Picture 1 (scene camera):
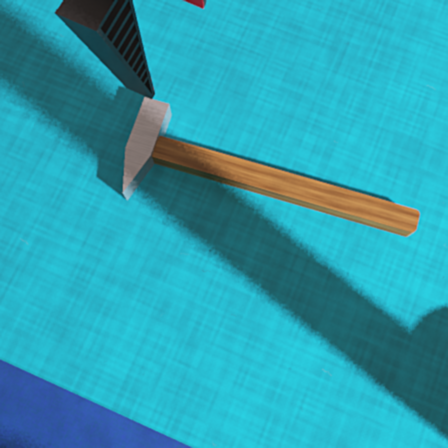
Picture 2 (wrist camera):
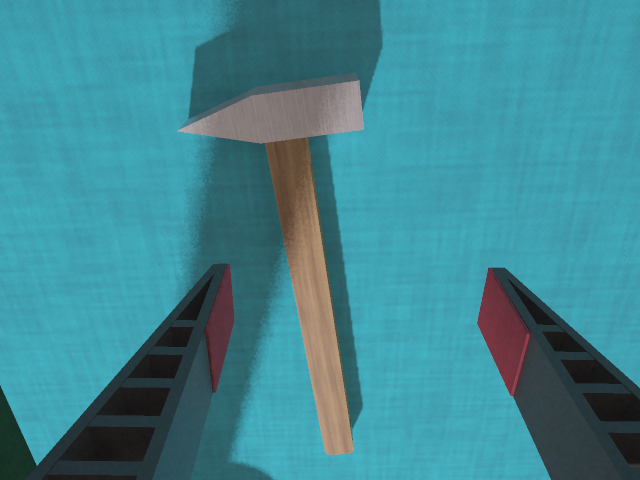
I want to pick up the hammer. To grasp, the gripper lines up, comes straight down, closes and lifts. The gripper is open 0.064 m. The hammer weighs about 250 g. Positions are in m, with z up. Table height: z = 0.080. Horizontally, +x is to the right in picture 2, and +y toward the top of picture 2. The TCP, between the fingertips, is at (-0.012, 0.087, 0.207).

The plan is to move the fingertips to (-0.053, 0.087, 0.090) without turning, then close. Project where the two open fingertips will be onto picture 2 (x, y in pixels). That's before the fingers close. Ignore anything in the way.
(185, 154) and (321, 156)

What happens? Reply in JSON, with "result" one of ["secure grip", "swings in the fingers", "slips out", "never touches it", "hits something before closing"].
{"result": "secure grip"}
